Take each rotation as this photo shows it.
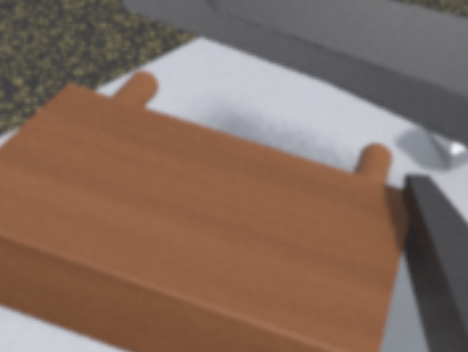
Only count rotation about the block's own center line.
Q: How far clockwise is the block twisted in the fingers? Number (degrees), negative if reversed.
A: +11

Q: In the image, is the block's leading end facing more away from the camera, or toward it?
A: Away

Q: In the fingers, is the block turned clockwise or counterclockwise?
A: Clockwise
